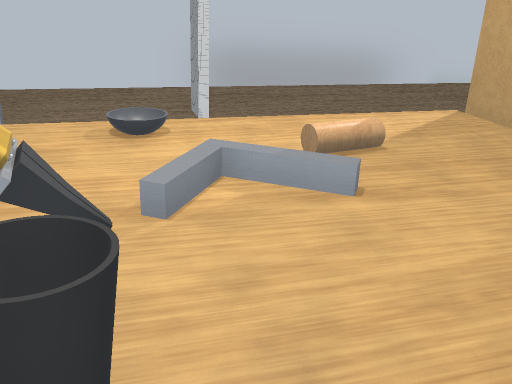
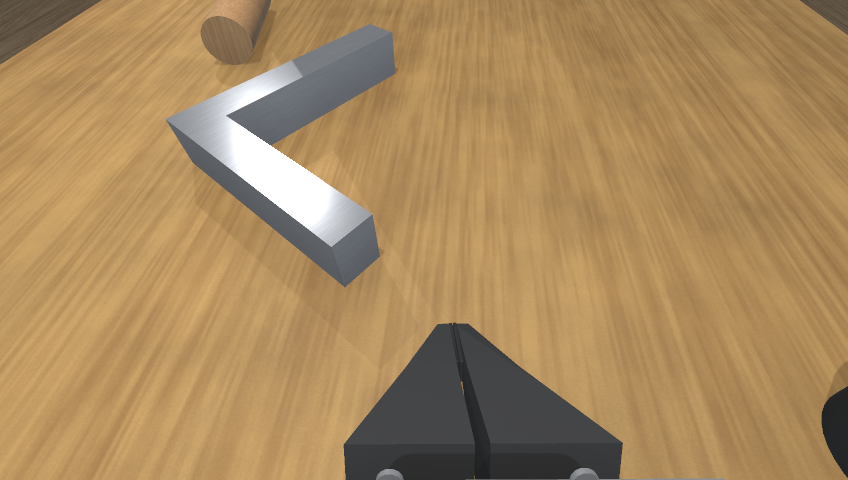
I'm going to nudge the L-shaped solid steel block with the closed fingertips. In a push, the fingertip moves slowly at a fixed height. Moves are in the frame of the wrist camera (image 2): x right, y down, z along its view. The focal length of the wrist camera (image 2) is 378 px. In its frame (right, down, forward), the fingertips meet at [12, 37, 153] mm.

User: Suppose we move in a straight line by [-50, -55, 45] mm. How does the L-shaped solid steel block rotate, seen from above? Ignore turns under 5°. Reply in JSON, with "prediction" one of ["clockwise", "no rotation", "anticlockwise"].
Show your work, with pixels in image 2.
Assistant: The push goes from [452, 331] to [350, 204].
In image 2, it goes mostly up.
The center of mass is at [293, 128].
The push's line passes through the center of mass.
Pushing up, through the center of mass, slides it with almost no turn.
Answer: {"prediction": "no rotation"}

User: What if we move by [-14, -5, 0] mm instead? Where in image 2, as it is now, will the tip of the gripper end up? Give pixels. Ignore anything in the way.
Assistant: [418, 318]
